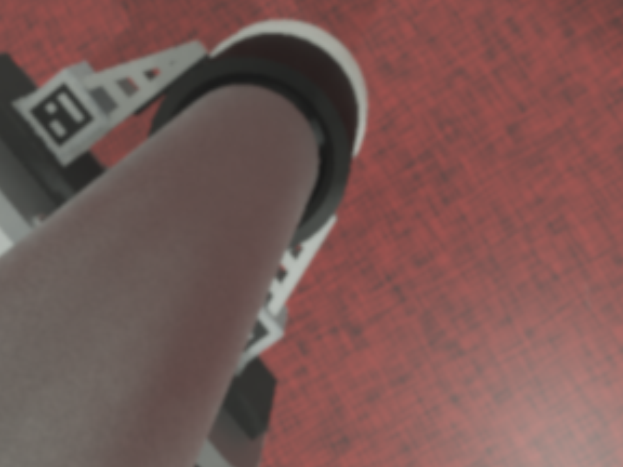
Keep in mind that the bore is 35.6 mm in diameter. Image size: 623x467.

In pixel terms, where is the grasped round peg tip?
(245, 157)

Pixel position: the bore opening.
(247, 158)

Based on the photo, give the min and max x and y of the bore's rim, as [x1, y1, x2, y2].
[170, 81, 325, 233]

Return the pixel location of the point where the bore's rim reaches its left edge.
(169, 156)

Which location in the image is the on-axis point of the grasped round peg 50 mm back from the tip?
(163, 263)

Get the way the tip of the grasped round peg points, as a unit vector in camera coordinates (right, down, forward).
[0.13, -0.15, 0.98]

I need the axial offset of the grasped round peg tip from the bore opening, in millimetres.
12.7 mm

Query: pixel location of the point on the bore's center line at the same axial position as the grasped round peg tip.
(235, 177)

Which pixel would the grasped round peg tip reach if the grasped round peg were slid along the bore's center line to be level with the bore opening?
(256, 140)

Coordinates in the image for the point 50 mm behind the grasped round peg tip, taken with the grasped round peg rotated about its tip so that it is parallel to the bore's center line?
(175, 261)

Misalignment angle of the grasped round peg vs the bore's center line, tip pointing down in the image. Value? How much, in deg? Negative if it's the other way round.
-0.4

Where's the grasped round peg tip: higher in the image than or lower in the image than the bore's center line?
Higher

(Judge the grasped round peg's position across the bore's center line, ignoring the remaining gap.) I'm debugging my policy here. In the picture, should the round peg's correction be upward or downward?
Downward

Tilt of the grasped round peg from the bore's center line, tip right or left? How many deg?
Right, 2.0 degrees

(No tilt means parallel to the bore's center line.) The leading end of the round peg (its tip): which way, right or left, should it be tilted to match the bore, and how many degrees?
Left, 2.0°

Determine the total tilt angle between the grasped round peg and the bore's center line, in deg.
2.0 degrees
